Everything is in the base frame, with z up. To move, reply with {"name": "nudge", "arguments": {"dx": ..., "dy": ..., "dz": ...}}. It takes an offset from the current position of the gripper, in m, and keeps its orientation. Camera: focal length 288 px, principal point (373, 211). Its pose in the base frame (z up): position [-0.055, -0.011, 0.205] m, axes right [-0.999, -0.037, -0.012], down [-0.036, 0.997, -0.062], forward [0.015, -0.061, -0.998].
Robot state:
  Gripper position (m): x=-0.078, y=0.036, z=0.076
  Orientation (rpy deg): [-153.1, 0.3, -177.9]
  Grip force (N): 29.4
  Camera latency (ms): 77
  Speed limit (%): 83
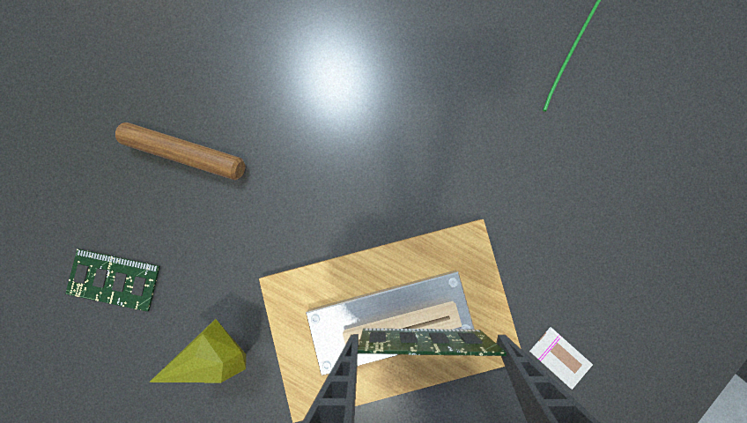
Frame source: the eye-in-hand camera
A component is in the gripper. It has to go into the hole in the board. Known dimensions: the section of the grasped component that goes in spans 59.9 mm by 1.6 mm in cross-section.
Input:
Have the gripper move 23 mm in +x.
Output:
{"name": "nudge", "arguments": {"dx": 0.023, "dy": 0.000, "dz": 0.000}}
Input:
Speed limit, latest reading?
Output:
83%
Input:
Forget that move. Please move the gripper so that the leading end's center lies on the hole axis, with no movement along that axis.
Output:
{"name": "nudge", "arguments": {"dx": 0.007, "dy": 0.010, "dz": 0.000}}
